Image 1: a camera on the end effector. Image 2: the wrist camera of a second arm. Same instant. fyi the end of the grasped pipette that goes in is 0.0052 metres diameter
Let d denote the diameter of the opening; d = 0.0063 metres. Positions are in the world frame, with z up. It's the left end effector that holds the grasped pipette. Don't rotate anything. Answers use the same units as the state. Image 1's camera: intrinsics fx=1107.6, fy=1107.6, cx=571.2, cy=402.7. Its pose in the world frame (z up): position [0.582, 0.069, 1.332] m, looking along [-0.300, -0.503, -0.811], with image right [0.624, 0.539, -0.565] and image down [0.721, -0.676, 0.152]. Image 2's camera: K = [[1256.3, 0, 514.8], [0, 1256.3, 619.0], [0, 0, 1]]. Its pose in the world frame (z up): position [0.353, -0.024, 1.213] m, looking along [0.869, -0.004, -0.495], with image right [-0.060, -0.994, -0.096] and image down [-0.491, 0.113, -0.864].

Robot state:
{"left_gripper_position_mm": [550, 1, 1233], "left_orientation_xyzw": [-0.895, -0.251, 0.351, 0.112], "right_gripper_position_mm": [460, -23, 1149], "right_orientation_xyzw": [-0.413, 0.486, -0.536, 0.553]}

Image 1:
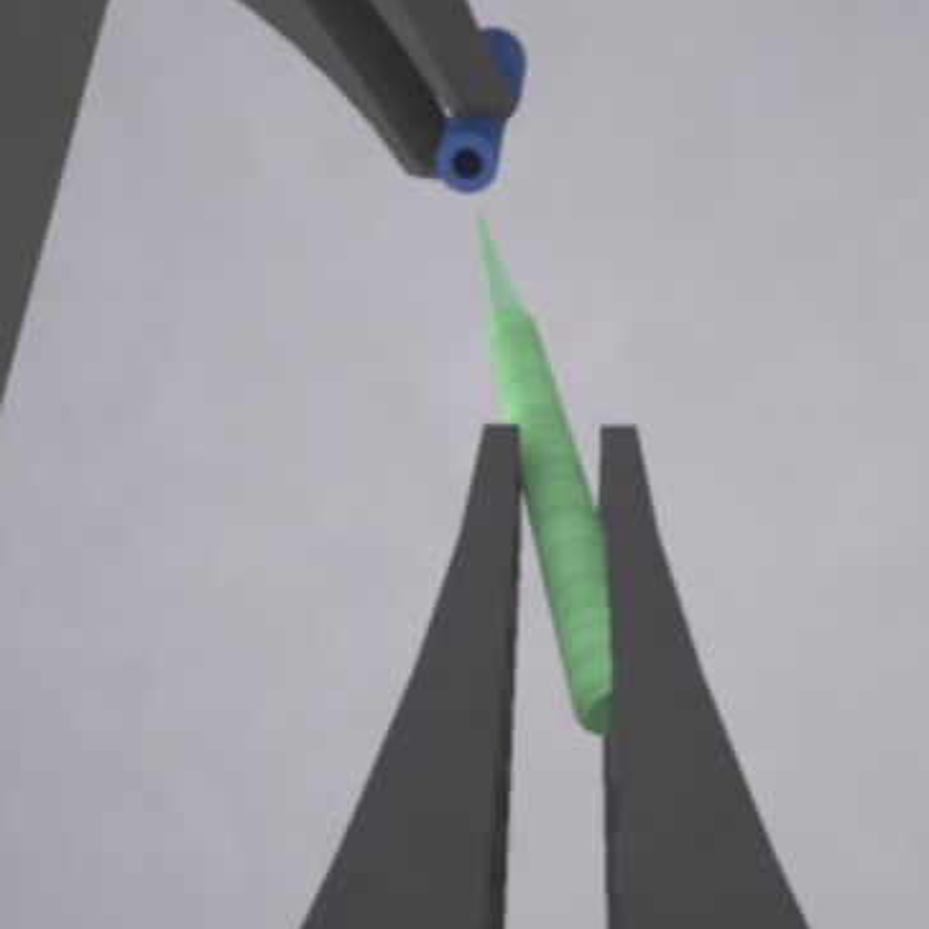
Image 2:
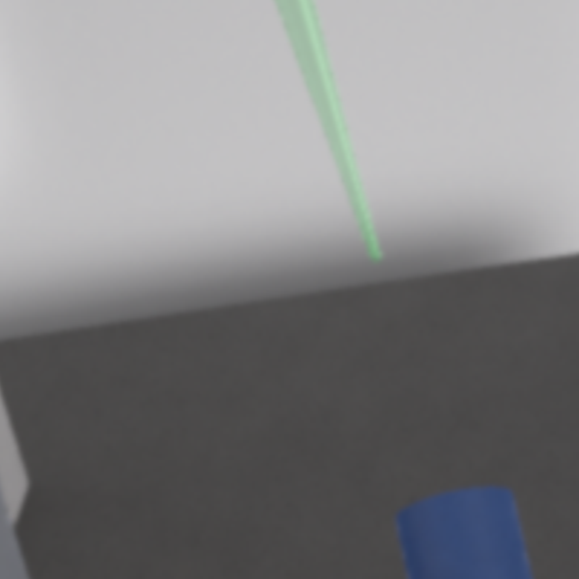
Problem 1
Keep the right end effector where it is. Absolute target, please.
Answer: [460, -23, 1149]
